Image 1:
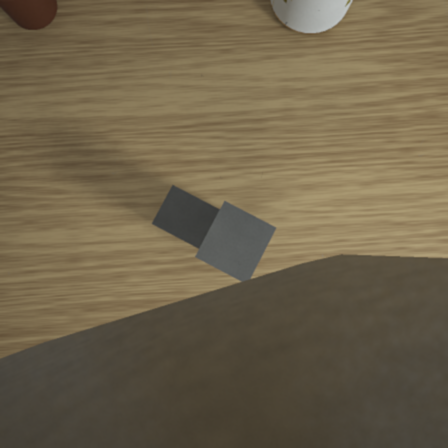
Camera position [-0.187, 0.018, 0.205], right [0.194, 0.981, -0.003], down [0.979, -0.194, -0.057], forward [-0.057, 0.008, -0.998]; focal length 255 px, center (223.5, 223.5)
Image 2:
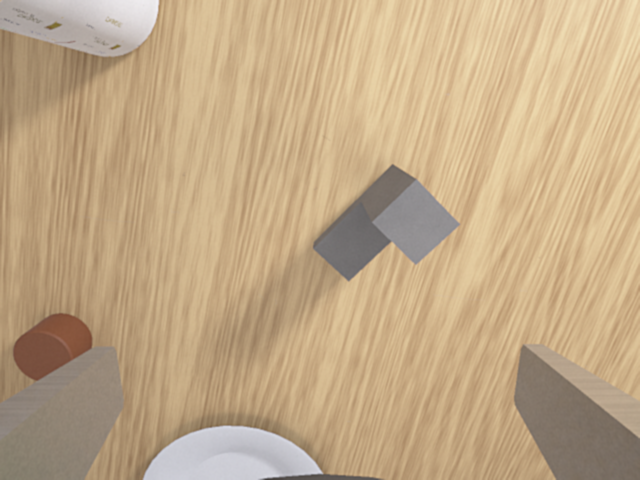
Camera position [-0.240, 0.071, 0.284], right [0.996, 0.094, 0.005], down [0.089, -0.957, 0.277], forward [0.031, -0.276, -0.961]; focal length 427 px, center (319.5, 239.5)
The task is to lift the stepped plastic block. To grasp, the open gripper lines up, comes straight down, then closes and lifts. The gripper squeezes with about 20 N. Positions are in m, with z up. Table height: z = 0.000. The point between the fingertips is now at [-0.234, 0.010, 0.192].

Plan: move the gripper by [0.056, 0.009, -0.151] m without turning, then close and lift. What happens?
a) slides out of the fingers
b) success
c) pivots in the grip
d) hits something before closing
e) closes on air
b
